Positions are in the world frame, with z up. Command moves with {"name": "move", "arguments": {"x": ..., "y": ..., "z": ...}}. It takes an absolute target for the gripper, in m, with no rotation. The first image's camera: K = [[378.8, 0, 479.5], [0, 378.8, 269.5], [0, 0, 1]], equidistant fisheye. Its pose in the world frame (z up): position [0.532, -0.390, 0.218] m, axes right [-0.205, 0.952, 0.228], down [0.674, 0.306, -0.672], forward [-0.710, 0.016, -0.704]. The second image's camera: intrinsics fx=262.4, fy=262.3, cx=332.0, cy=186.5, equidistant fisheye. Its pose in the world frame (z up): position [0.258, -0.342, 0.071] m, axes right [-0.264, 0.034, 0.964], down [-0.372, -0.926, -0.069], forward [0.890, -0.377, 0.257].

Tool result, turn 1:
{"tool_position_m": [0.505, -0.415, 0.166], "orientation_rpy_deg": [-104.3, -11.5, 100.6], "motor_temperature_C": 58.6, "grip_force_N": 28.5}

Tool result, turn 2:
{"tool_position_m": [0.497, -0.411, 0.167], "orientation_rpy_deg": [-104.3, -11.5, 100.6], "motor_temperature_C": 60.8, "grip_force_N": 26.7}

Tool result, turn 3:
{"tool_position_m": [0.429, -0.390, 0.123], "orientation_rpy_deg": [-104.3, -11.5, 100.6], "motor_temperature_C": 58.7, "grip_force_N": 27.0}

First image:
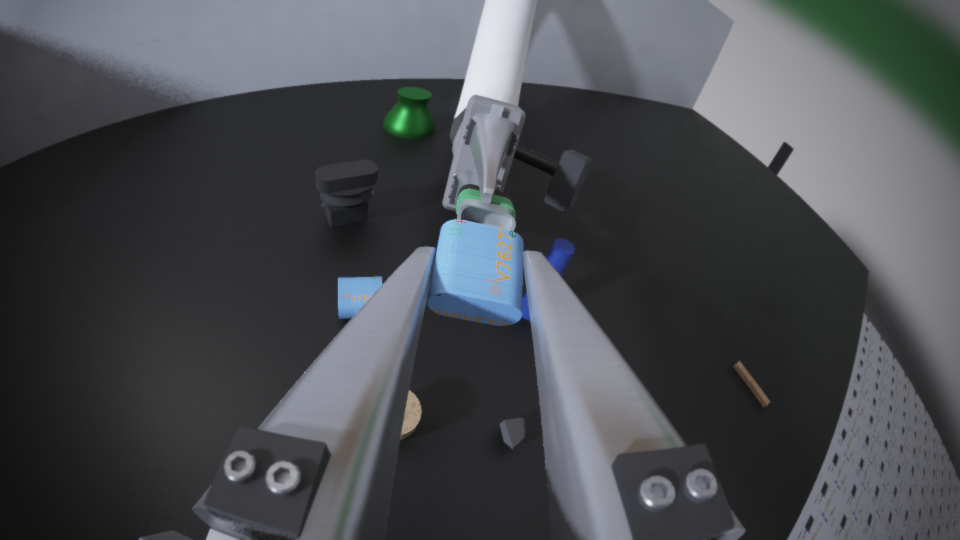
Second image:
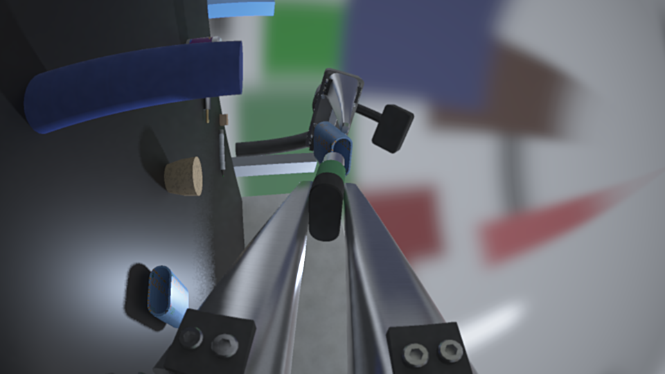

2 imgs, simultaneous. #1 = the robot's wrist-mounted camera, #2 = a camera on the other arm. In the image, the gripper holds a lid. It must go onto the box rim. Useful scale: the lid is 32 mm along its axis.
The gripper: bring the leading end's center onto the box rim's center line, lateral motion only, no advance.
{"name": "move", "arguments": {"x": 0.430, "y": -0.386, "z": 0.120}}

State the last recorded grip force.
27.0 N

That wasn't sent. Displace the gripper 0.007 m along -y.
{"name": "move", "arguments": {"x": 0.429, "y": -0.397, "z": 0.123}}

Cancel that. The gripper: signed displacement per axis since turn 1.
[-0.076, 0.025, -0.043]
